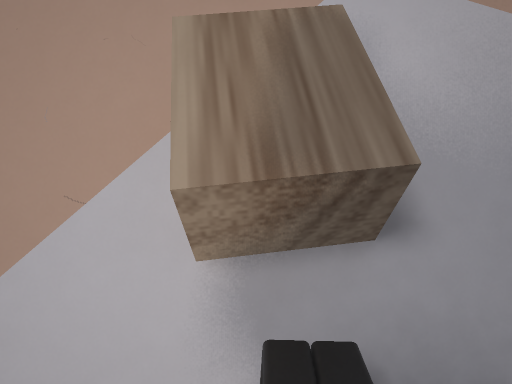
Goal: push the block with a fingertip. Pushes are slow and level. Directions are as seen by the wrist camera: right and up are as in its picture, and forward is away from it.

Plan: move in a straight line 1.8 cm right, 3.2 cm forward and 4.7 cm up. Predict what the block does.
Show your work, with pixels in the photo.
The push goes from [308, 374] to [352, 158].
In the photo, it goes mostly up.
The center of mass is at [272, 127]. Projected to the push's height, it's at [271, 138].
The push's line passes right of the center of mass.
Pushing up, right of the center of mass, turns it counterclockwise.
Answer: It slides, and turns counterclockwise by about 25° (seen from above).
